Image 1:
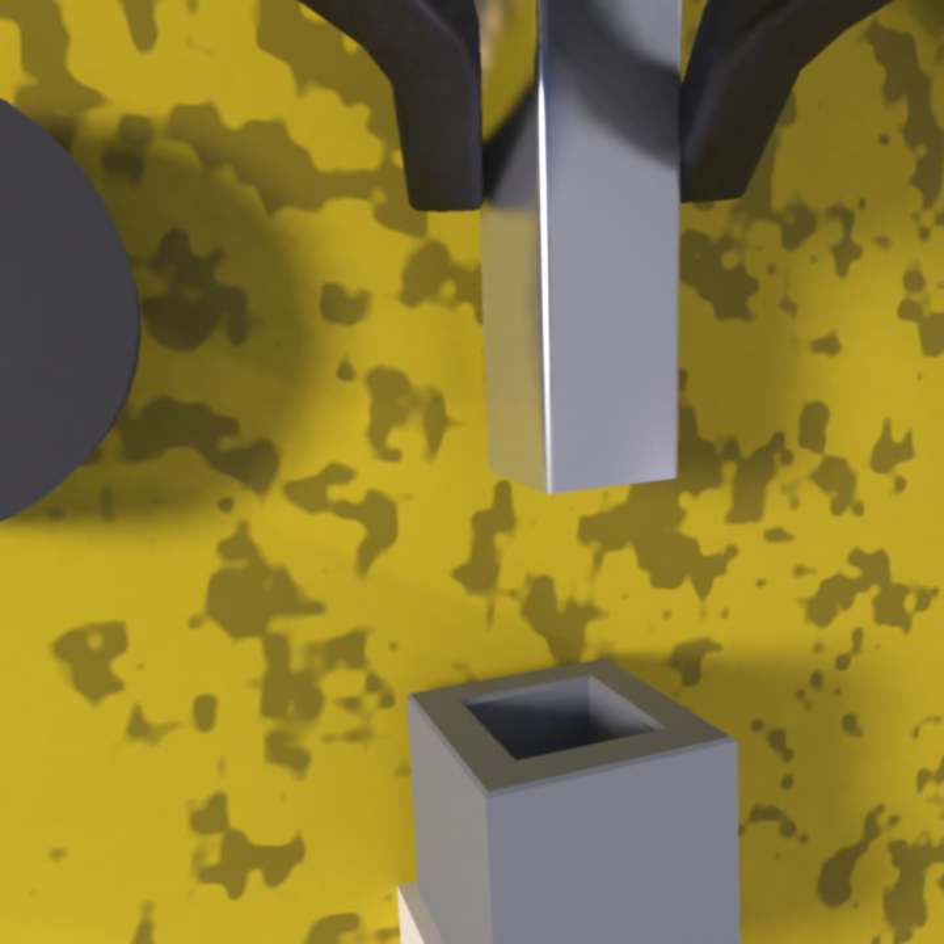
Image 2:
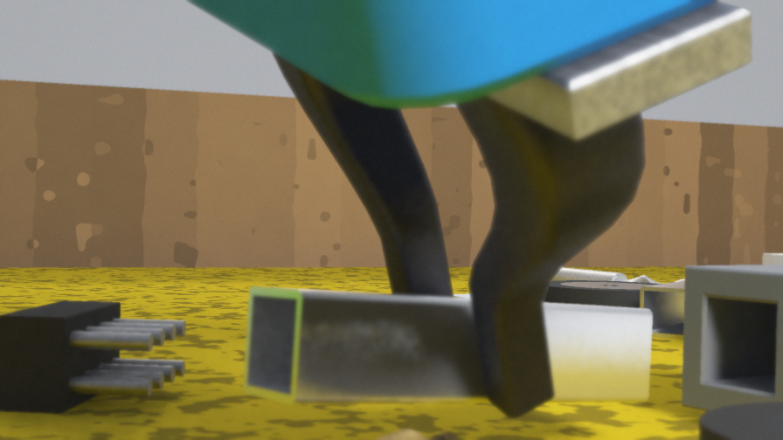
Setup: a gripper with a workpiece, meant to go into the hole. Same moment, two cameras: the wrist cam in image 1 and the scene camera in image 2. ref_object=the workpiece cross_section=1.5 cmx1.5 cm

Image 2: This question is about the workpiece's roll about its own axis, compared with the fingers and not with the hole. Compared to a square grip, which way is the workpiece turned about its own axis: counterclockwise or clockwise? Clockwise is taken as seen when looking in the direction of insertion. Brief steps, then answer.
Across its tip, its midline runs from (614, 397) to (619, 306)
Square in the fingers, that would run from (603, 392) to (631, 311)
So it's rolled about 22° counterclockwise
Final answer: counterclockwise

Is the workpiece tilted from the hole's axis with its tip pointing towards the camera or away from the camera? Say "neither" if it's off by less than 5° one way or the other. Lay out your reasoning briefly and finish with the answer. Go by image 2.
Tip at (617, 352)
50 mm back along its center line: (364, 345)
If it were straight, that would be at (361, 369)
The difference has a component of 3.8 px towards the camera
At about 3.7 px/mm, that's 3.8 / 3.7 = 1.0 mm
Its back end leans asin(1.0 / 50) = 1° that way, so its tip points away from the camera
Final answer: neither

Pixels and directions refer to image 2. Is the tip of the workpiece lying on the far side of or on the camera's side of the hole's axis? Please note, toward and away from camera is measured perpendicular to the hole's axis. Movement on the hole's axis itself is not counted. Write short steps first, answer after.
Image 2: tip at (617, 352), hole at (737, 343)
Image 1: tip at (579, 472), hole at (557, 713)
Let g be the gap along the axis, d the offset away from image 2's camera, and s the offset downward in image 2
s ≈ -0.1 mm
In image 2 it looks 19.4 mm out along the axis: 0.65 g + 0.76 d = 19.4
In image 1 it looks 24.1 mm out along the axis: 0.92 g + 0.22 d + 0.32 s = 24.1
Solving: g = 25.3 mm, d = 3.9 mm
Final answer: far side

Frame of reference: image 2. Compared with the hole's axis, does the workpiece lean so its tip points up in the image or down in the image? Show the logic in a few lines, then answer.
Tip at (617, 352)
50 mm back along its center line: (364, 345)
If it were straight, that would be at (361, 369)
The difference has a component of 23.7 px up in the image
At about 7.04 px/mm, that's 23.7 / 7.04 = 3.4 mm
Its back end leans asin(3.4 / 50) = 4° that way, so its tip points down in the image
Final answer: down

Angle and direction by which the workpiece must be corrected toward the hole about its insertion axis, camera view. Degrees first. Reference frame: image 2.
2° clockwise

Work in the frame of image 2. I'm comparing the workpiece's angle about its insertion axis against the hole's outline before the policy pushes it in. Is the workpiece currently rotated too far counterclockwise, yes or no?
Yes.
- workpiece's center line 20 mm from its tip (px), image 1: (576, 276)
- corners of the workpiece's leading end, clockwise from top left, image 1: (484, 468), (604, 455), (682, 477), (547, 494)
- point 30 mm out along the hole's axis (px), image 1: (545, 430)
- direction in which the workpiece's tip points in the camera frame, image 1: [0.04, 0.98, 0.19]
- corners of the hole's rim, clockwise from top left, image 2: (705, 296), (774, 304), (772, 393), (703, 381)
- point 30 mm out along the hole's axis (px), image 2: (612, 352)
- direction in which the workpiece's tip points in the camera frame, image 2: [0.83, 0.08, 0.56]
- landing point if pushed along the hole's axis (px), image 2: (720, 344)
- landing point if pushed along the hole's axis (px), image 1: (587, 704)

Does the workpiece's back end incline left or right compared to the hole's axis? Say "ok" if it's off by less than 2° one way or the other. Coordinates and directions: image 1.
ok
